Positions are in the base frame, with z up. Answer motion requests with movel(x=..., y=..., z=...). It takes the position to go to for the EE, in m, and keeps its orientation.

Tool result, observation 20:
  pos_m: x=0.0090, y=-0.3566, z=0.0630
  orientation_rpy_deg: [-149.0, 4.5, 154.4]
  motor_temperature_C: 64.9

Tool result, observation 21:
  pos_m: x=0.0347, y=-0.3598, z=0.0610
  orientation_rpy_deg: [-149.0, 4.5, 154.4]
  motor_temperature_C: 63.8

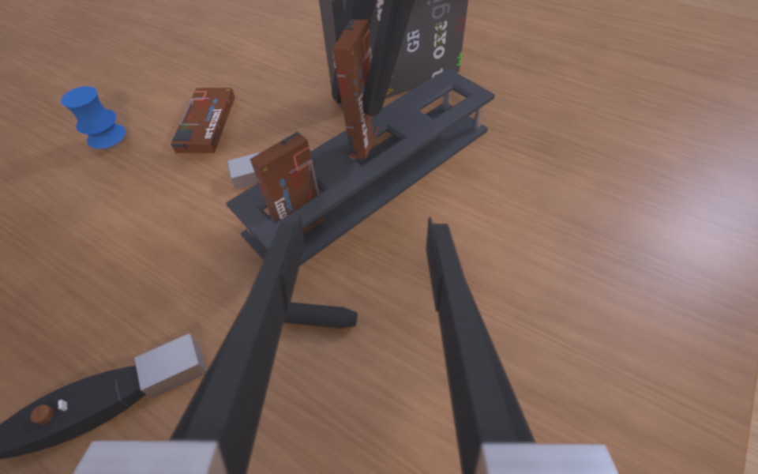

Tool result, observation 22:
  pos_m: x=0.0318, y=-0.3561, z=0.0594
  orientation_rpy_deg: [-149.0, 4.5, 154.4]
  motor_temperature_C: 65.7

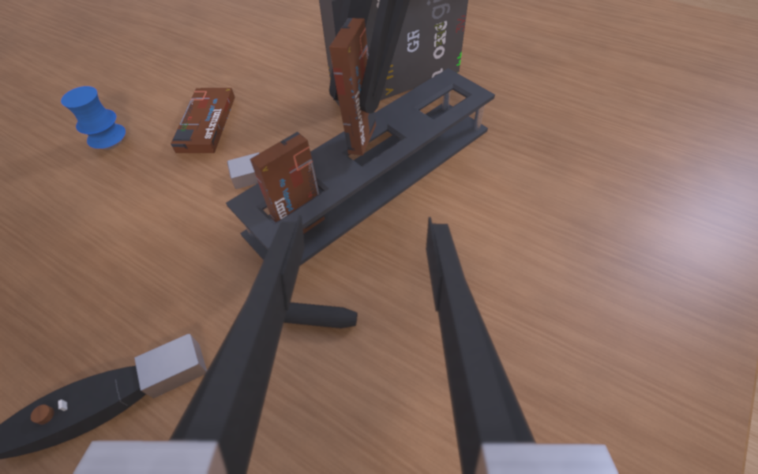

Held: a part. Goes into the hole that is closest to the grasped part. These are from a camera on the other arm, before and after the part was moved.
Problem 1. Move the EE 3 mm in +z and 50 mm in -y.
movel(x=0.0318, y=-0.4061, z=0.0624)
